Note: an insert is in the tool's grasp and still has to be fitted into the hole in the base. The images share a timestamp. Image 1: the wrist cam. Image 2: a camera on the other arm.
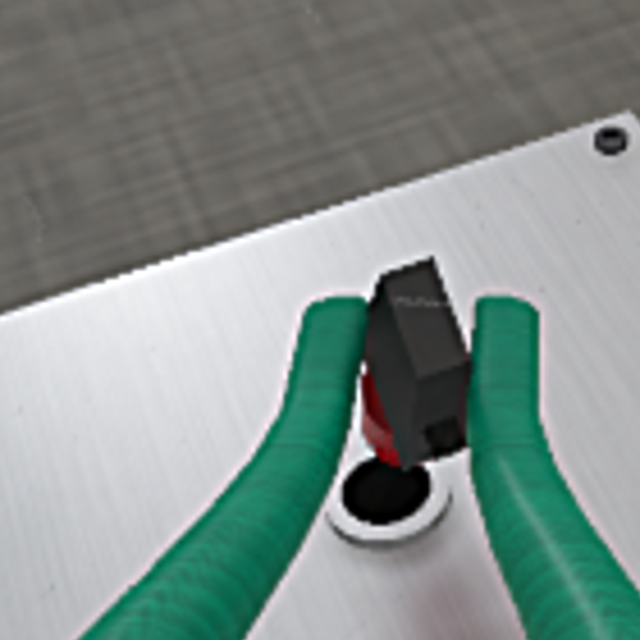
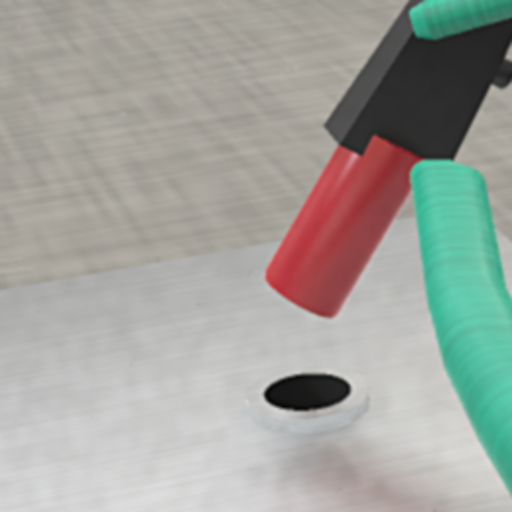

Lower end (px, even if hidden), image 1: x=407, y=421
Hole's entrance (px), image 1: x=386, y=488
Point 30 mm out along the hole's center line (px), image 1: x=347, y=307
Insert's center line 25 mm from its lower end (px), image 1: x=413, y=383
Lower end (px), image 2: x=299, y=296
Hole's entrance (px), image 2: x=307, y=391
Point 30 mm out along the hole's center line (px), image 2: x=288, y=160
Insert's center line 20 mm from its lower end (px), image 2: x=381, y=156
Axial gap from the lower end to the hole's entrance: 11 mm
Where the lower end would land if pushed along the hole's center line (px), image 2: x=306, y=378
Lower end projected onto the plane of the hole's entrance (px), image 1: x=419, y=483
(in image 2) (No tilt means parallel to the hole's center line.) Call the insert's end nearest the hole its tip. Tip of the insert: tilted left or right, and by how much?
Left by 34°
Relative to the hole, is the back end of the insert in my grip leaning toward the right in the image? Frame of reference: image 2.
Yes
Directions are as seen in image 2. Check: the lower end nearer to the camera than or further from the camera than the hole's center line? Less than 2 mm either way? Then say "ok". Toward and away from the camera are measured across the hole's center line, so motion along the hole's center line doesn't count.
Further
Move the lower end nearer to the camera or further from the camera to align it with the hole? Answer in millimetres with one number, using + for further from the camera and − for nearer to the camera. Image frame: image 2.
-4
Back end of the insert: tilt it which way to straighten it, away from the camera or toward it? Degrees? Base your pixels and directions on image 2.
Toward the camera, 6°
